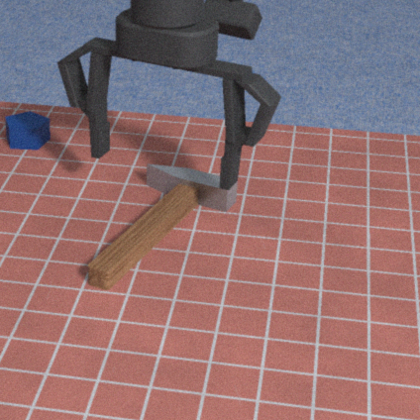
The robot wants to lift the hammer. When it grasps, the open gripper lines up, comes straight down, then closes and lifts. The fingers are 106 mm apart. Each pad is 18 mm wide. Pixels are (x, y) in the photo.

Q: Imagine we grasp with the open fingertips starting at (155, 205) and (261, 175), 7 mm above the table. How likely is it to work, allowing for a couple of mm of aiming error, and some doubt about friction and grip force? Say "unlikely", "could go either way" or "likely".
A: could go either way
